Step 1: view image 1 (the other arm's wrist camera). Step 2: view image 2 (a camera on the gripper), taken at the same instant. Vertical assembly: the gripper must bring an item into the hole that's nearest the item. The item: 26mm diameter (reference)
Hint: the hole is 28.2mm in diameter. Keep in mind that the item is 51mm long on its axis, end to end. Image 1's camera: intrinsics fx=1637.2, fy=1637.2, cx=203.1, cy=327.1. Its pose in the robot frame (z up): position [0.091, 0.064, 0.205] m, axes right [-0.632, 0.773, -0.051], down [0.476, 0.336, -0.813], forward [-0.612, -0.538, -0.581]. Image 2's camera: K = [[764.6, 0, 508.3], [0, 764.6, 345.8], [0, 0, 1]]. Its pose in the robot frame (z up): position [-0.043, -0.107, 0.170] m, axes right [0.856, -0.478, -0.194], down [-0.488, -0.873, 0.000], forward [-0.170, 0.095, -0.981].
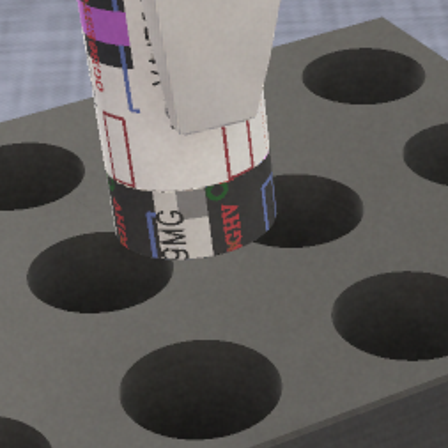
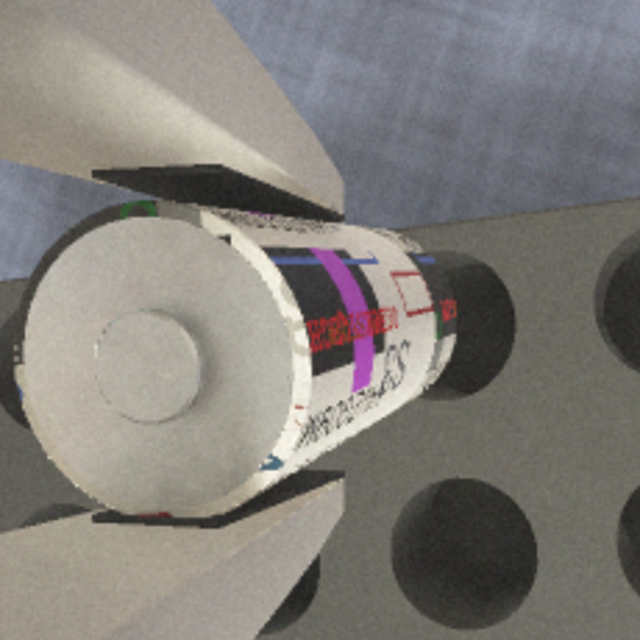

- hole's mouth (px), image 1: (200, 387)
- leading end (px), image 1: (196, 222)
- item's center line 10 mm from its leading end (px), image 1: (188, 165)
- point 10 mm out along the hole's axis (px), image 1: (197, 340)
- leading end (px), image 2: (369, 319)
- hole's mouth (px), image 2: (441, 325)
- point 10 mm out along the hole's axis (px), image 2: (425, 323)
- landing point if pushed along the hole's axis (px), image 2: (435, 325)
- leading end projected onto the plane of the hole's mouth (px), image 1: (206, 386)
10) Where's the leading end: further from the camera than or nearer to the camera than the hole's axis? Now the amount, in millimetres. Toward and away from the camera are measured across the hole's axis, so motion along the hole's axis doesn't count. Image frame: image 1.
further, 0.4 mm
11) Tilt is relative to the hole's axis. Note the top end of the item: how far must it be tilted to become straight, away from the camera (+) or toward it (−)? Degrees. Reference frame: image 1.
-5°
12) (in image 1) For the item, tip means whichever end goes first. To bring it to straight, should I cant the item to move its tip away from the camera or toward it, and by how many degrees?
Tip away from the camera, 5°
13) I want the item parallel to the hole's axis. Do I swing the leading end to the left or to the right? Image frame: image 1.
left
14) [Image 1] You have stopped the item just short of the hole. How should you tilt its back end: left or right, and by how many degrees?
Right, 4°
